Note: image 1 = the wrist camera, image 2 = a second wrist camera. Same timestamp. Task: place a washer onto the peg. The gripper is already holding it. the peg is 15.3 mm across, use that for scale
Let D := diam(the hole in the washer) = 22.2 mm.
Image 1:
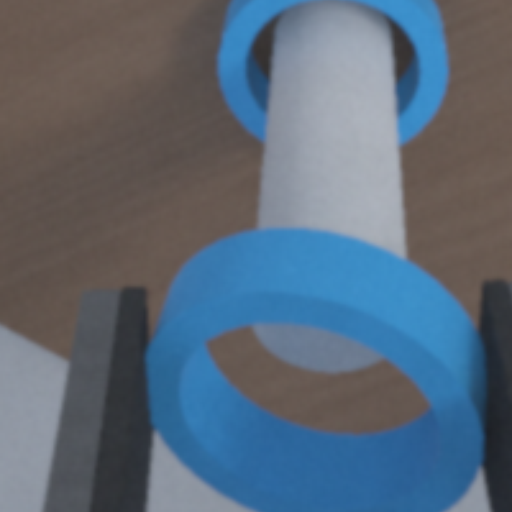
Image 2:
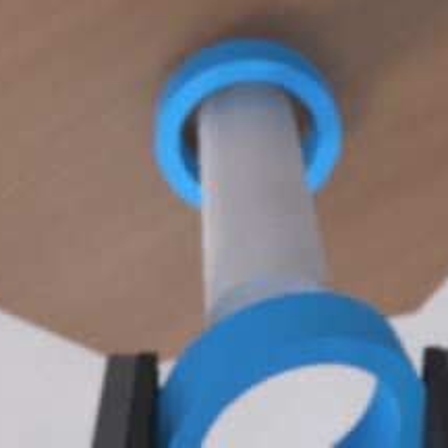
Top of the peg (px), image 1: (329, 315)

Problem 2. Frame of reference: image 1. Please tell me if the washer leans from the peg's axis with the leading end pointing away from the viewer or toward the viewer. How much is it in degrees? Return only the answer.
2° toward

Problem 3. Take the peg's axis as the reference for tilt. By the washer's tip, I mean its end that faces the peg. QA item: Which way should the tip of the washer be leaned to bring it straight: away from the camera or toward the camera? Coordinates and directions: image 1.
The tip should be leaned 2° away from the camera.

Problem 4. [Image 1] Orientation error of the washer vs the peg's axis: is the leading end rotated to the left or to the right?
Right

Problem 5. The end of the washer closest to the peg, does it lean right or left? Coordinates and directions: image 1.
It leans right.
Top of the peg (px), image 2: (271, 325)

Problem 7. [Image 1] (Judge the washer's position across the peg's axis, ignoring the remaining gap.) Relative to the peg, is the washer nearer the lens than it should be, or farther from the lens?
Nearer

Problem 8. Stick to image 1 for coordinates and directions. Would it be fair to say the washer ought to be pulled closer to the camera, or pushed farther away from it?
pushed
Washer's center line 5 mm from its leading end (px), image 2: (296, 433)
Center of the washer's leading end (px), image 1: (322, 348)

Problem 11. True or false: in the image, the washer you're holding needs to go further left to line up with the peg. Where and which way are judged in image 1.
False

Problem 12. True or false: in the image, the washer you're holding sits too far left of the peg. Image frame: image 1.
True
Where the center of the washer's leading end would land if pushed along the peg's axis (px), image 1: (323, 287)
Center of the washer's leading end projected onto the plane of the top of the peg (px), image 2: (277, 347)
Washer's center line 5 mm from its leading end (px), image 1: (311, 398)
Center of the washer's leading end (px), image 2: (283, 395)
